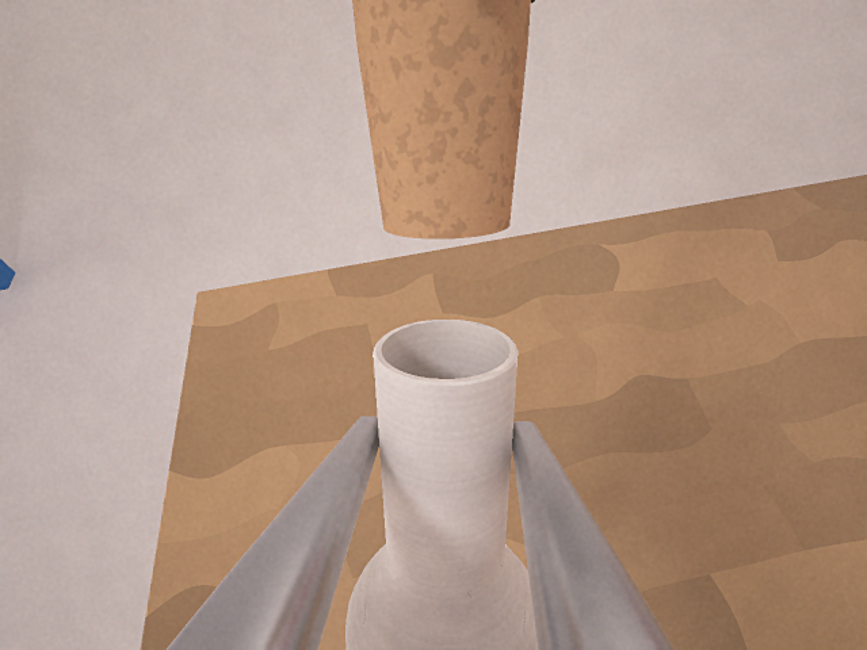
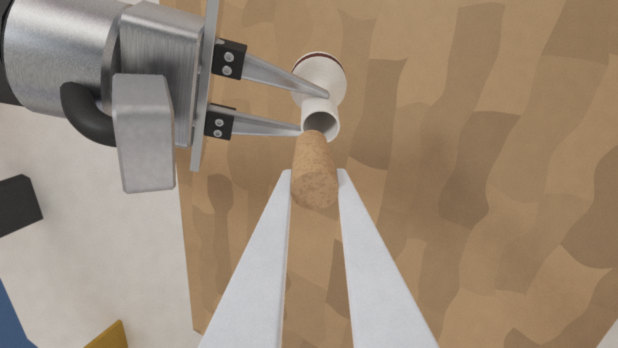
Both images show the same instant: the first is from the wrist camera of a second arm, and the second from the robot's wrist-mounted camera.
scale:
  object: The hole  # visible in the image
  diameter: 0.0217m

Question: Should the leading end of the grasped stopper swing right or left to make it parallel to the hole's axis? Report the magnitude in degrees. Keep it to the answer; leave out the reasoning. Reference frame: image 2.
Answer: right, 2 deg
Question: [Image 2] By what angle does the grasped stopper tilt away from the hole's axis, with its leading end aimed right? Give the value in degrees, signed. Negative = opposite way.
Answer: -2
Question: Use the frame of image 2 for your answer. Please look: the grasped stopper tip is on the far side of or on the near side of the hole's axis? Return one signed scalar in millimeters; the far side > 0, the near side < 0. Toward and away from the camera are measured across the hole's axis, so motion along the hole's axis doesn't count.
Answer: -1
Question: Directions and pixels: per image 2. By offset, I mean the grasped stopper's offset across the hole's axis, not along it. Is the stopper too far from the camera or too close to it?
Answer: Too close to the camera, by 1 mm.
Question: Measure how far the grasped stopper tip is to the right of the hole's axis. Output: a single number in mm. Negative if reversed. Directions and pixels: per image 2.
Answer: -6
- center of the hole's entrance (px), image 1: (445,346)
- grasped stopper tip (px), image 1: (446,225)
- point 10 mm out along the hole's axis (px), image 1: (445,291)
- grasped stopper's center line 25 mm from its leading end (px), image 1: (441,19)
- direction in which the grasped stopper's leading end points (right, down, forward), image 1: [0.03, 0.92, 0.38]
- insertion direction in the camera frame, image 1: [0.01, 0.91, 0.41]
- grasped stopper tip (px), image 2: (311,143)
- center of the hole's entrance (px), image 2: (320,127)
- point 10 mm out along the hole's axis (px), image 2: (320,135)
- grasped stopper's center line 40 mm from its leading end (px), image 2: (314,186)
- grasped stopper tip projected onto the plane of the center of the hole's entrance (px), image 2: (311,125)
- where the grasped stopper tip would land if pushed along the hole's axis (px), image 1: (446,362)
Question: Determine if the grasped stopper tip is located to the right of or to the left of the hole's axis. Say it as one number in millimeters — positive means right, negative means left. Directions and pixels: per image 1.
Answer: 0
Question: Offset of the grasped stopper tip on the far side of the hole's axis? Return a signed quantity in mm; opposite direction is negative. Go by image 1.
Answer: -6
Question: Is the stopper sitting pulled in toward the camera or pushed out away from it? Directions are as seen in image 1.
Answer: Pulled in toward the camera, 6 mm.
